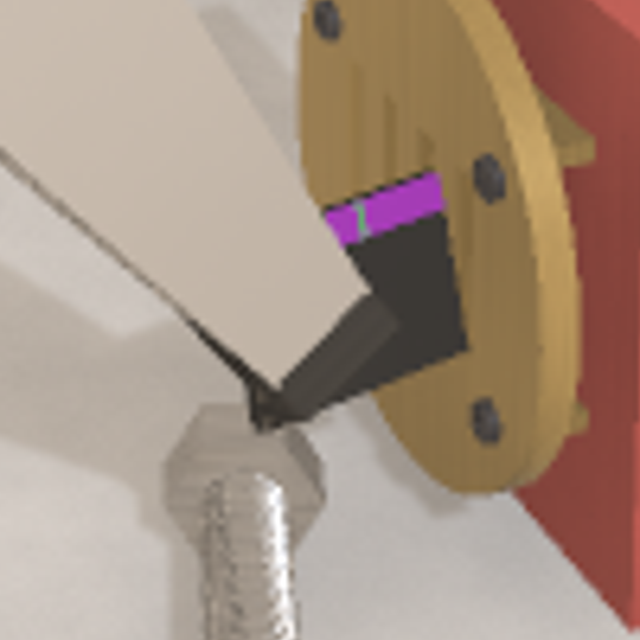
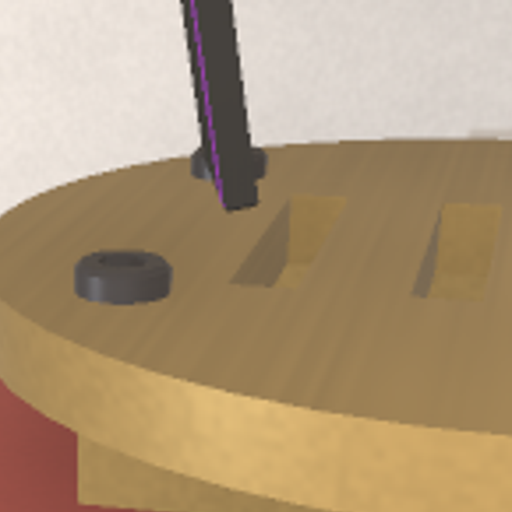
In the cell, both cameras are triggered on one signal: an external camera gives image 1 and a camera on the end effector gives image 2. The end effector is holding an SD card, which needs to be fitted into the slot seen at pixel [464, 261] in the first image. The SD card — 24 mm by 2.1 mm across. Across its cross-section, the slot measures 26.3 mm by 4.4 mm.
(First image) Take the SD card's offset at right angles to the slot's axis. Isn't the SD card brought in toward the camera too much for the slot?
Yes

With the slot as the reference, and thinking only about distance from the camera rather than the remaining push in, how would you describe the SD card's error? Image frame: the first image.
Closer to the camera than the target

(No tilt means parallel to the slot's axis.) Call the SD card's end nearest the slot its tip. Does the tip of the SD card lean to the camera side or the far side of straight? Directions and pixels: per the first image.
It leans to the far side, by 9°.

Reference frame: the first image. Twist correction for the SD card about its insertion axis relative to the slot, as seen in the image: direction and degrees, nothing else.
clockwise 15°

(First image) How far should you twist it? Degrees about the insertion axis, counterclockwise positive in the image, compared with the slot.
-15

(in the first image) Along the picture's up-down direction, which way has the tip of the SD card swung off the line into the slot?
Upward
